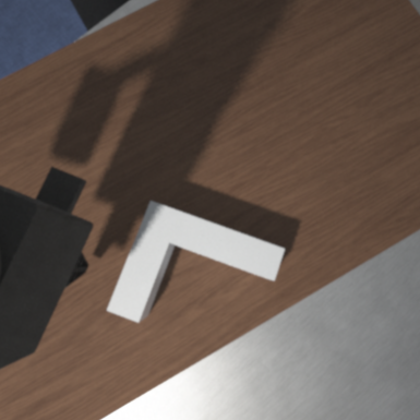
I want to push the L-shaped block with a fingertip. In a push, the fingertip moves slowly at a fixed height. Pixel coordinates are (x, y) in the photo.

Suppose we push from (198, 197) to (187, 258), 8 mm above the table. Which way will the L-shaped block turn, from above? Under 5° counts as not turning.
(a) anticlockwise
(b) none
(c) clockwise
b
